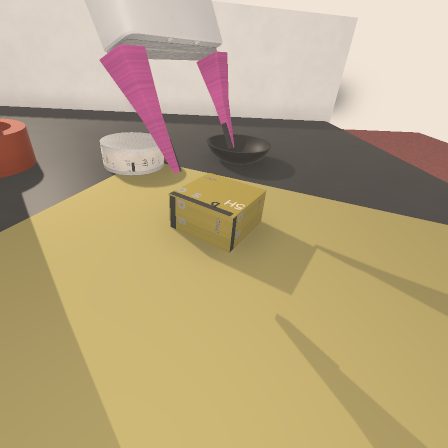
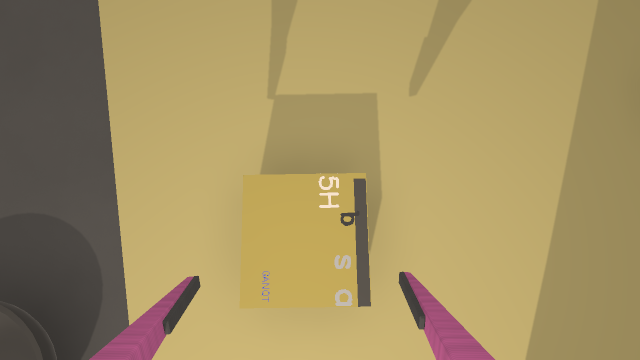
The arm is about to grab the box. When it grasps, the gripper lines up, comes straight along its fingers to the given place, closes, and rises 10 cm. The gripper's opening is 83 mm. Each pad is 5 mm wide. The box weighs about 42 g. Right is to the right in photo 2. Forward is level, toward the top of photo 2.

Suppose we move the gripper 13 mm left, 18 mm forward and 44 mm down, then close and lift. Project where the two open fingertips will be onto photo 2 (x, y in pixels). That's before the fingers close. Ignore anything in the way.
(212, 234) and (355, 231)

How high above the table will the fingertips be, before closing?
21 mm

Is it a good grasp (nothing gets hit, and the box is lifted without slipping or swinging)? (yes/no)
no

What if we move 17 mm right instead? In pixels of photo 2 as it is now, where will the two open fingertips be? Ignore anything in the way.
(241, 280) and (440, 276)

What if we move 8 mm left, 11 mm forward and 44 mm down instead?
(219, 246) and (363, 243)

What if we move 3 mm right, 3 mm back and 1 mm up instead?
(204, 289) and (405, 285)
